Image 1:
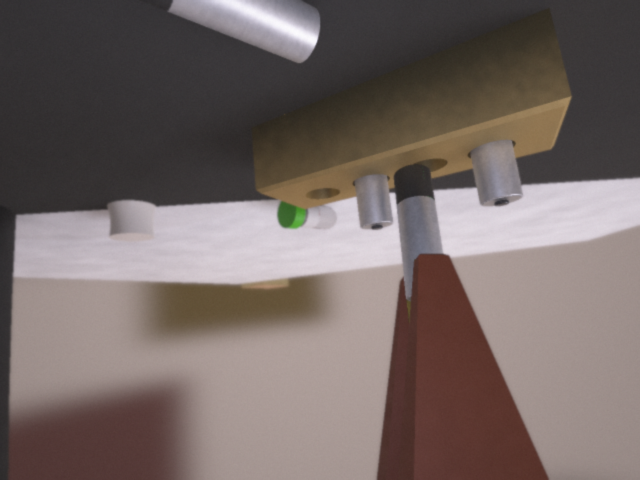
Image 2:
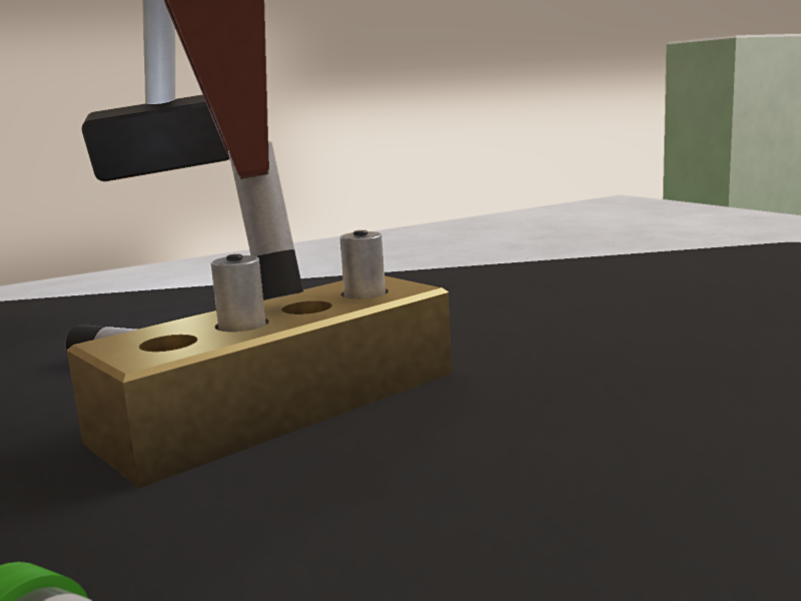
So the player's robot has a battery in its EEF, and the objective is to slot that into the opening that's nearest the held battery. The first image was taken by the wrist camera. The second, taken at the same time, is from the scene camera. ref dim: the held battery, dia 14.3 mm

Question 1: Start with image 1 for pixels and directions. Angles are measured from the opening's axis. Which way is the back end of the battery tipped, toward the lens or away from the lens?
Toward the lens
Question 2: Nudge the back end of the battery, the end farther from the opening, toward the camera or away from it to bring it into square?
Away from it
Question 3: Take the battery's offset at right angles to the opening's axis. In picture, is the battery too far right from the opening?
No
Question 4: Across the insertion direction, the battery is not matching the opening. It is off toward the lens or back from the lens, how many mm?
Toward the lens, 5.3 mm.
